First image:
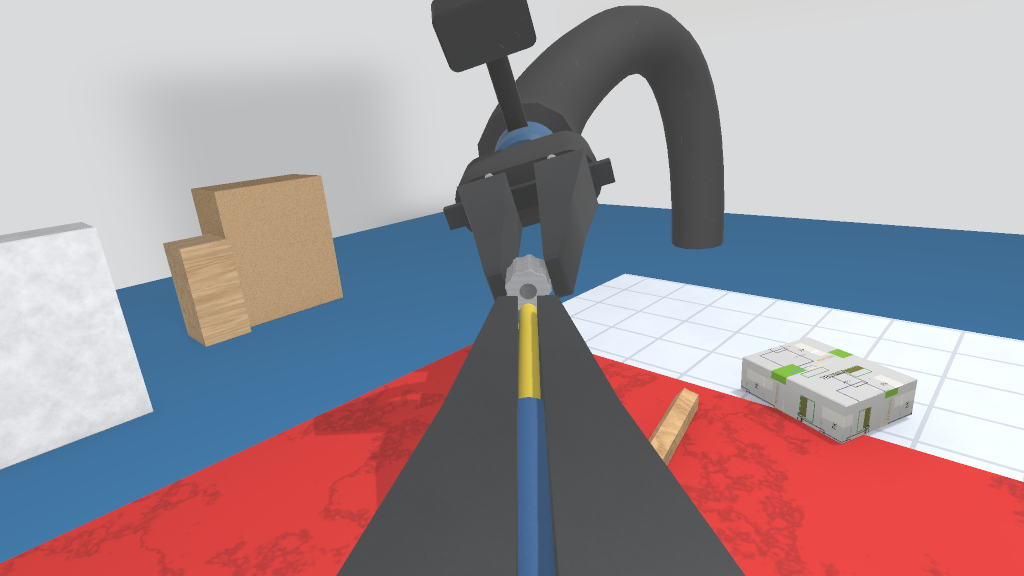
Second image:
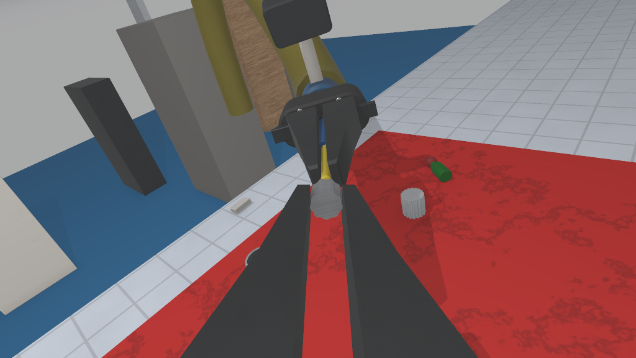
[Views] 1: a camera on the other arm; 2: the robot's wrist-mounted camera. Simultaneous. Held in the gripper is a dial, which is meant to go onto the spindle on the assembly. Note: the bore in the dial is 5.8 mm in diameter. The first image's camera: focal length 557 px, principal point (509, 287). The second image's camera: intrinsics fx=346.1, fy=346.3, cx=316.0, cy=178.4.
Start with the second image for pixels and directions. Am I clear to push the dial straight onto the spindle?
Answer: Yes. It's lined up and straight, so slide it straight on.
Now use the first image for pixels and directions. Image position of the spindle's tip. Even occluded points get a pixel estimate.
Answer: (528, 310)
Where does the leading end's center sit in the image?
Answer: (528, 291)
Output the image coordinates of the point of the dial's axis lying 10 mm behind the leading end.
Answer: (528, 279)
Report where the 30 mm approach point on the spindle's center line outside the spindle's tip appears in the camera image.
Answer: (528, 271)
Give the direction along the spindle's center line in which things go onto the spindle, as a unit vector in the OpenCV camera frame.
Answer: [-0.03, 0.42, -0.91]
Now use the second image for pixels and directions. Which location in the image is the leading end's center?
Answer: (326, 192)
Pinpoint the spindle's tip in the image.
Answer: (325, 180)
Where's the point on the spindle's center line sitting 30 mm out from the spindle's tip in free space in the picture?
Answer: (326, 208)
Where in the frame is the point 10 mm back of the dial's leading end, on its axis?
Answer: (326, 201)
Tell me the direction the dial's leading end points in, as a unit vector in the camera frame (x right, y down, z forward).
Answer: [0.02, -0.42, 0.91]
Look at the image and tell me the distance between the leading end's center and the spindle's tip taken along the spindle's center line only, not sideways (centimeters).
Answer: 1.35 cm
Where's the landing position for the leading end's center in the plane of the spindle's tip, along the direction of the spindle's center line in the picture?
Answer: (325, 180)
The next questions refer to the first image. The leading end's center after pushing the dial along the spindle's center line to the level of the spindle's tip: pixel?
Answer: (528, 310)
